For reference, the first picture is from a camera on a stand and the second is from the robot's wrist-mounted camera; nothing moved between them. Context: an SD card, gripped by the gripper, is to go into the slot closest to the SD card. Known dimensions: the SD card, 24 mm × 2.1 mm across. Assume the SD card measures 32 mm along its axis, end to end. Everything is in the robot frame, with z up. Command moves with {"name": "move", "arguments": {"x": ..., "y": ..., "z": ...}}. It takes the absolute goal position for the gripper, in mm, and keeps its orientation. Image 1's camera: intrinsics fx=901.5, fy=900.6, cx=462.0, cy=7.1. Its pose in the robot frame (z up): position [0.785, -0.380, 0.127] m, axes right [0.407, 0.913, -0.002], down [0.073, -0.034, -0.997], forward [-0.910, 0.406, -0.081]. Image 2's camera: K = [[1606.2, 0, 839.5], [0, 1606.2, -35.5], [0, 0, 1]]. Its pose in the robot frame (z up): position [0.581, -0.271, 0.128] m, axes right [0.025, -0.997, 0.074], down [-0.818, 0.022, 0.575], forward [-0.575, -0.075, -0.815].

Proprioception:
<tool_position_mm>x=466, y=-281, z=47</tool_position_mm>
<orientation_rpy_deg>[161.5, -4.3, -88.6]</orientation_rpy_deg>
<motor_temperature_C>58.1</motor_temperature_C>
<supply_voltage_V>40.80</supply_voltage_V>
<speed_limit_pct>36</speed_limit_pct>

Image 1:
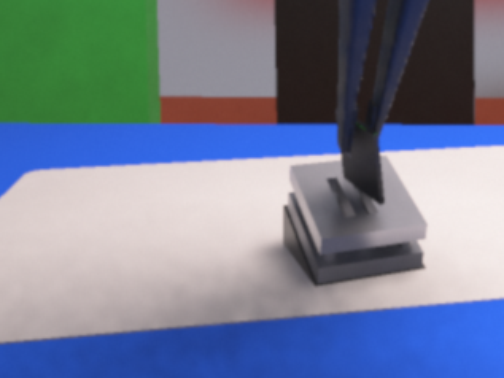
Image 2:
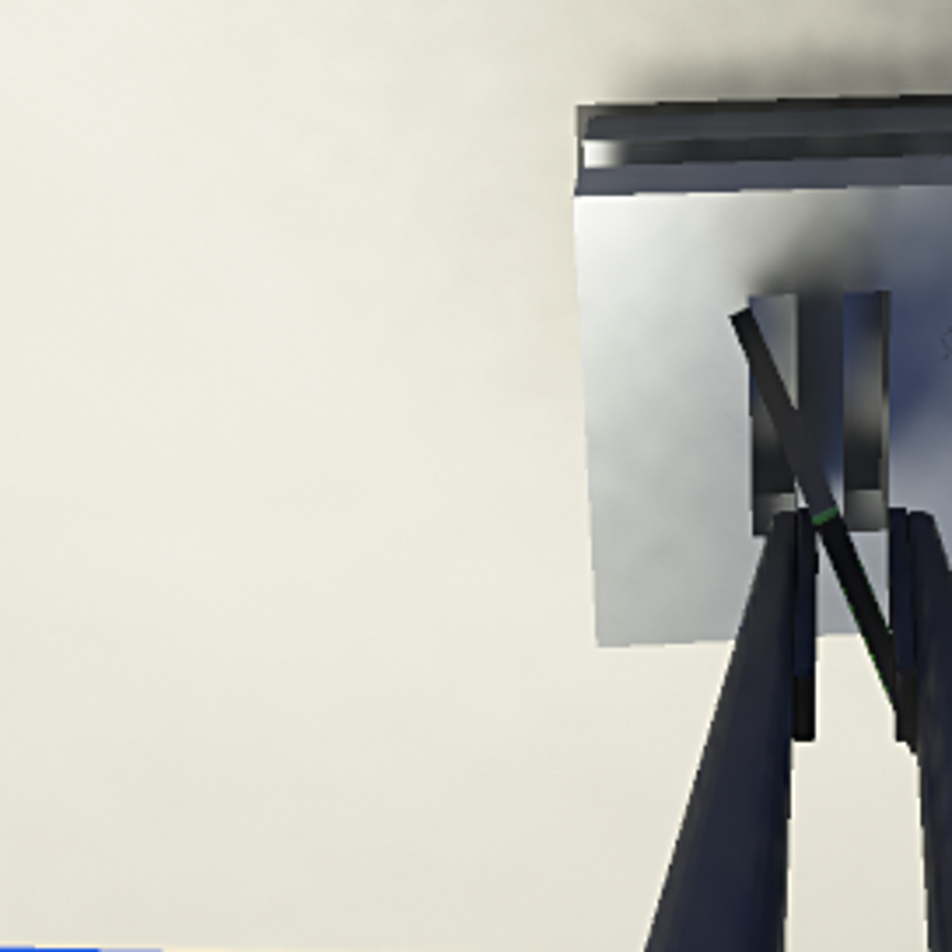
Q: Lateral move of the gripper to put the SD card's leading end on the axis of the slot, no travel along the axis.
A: {"name": "move", "arguments": {"x": 464, "y": -280, "z": 48}}
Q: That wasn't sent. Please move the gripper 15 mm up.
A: {"name": "move", "arguments": {"x": 466, "y": -281, "z": 62}}
